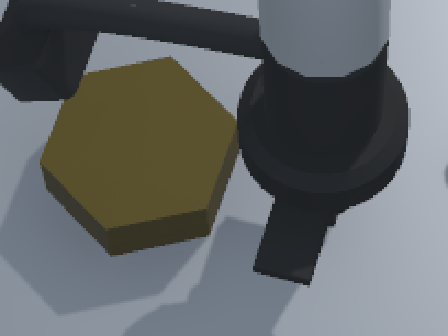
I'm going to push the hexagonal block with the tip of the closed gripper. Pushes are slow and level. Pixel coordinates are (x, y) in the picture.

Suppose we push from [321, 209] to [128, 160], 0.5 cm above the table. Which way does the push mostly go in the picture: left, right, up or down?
left

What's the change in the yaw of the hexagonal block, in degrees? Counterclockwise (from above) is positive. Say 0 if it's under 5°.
0
